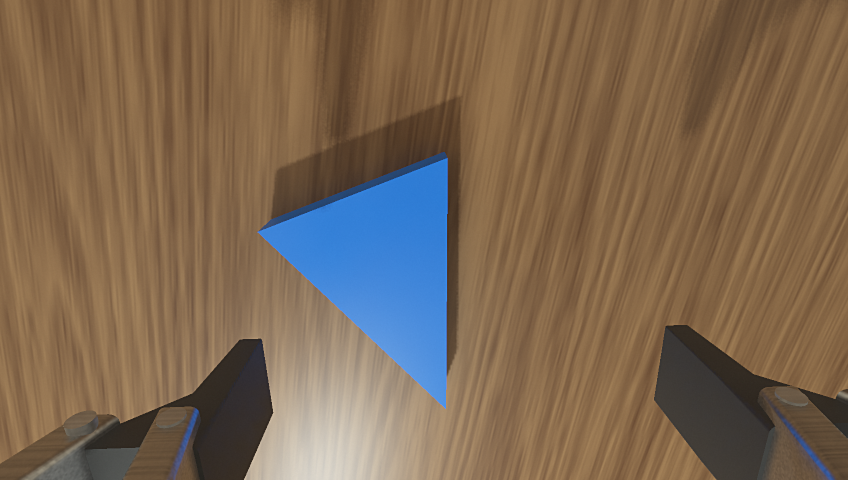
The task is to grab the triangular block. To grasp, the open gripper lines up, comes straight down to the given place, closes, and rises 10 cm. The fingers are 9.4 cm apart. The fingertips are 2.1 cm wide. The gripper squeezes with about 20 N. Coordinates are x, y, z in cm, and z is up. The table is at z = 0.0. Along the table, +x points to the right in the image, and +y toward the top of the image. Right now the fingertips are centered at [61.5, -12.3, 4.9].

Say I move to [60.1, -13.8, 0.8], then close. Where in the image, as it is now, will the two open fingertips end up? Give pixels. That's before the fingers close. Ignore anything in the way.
[268, 342] and [550, 332]

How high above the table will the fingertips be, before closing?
0.8 cm

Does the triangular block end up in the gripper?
Yes.

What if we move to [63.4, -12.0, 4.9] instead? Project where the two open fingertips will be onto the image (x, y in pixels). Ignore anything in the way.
[350, 367] and [742, 354]

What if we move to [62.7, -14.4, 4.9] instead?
[326, 447] and [694, 434]

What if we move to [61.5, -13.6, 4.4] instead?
[278, 411] and [642, 398]

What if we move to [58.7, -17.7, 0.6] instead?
[241, 436] and [500, 427]

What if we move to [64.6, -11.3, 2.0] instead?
[400, 289] and [720, 279]

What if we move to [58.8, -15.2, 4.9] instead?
[175, 475] and [538, 462]
